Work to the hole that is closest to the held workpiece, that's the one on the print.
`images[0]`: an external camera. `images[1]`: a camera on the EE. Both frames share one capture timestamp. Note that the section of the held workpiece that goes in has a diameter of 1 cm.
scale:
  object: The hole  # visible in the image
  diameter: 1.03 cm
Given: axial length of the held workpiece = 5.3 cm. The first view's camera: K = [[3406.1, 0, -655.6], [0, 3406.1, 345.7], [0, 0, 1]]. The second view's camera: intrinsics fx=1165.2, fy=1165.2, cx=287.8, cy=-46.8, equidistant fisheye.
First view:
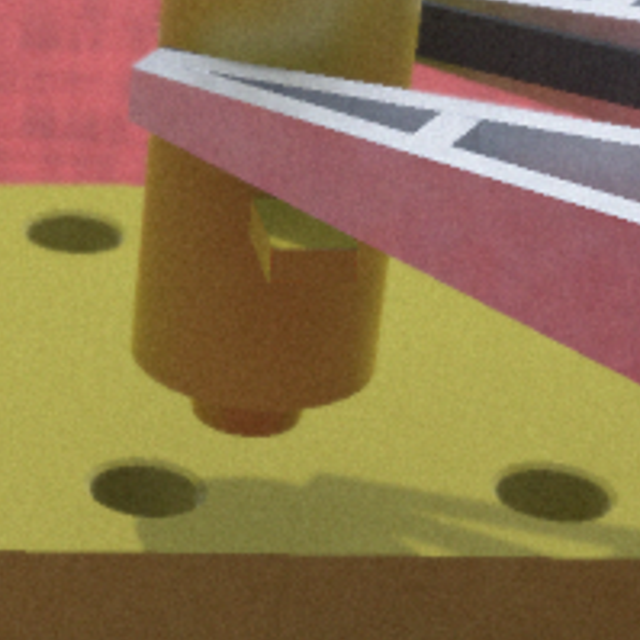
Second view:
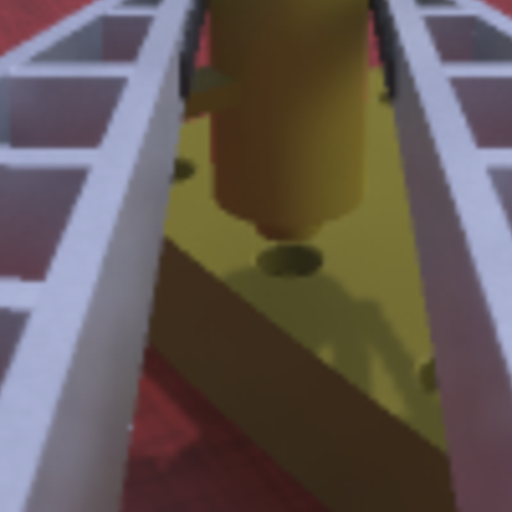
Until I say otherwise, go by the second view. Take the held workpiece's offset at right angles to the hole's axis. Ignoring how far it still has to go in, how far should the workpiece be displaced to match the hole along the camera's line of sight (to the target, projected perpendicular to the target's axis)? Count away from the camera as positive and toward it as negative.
+9.2 mm
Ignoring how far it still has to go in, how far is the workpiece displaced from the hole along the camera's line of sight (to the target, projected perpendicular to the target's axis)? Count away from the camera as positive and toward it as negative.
-9.2 mm
